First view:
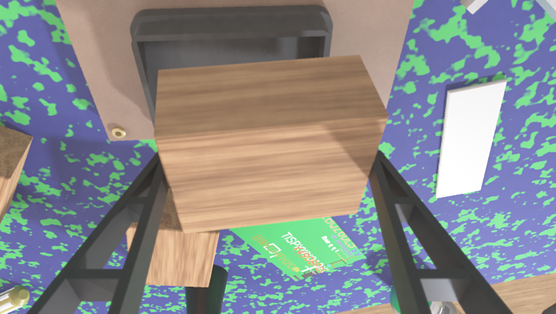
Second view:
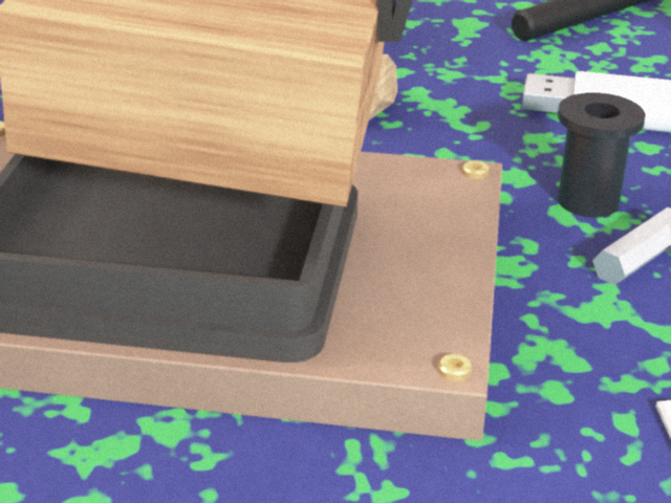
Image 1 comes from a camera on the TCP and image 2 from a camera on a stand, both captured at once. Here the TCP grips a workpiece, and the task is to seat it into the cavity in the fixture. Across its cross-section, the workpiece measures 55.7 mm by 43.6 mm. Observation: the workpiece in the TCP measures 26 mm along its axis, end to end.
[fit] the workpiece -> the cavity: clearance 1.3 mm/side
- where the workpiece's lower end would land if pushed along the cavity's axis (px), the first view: [259, 89]
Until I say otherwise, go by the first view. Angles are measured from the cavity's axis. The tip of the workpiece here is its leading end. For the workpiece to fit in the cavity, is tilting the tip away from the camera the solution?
Yes
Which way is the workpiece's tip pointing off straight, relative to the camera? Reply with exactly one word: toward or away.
toward
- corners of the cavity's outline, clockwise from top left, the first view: [136, 41], [325, 35], [314, 143], [164, 149]
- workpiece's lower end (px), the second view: [206, 113]
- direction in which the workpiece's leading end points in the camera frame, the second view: [-0.08, 0.79, 0.61]
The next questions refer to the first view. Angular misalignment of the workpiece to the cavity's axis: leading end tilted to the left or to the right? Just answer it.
left
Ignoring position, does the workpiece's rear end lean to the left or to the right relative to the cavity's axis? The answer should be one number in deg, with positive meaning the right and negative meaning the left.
5
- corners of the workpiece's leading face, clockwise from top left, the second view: [92, 34], [376, 78], [343, 206], [11, 153]
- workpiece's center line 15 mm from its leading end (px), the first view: [268, 153]
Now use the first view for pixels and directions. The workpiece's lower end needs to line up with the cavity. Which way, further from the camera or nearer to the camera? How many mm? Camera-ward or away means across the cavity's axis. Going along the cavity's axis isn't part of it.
further, 3.7 mm
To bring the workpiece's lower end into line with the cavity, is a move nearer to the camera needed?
no
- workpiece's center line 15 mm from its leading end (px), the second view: [208, 36]
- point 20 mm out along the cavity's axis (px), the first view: [236, 137]
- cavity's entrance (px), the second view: [160, 195]
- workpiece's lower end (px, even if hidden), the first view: [261, 117]
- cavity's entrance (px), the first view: [236, 99]
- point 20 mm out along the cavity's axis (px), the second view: [153, 93]
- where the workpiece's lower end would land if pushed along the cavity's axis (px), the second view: [209, 189]
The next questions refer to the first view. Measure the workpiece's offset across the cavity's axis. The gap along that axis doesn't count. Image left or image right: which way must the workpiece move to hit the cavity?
Image left
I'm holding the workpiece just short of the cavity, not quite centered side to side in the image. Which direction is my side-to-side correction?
Leftward.
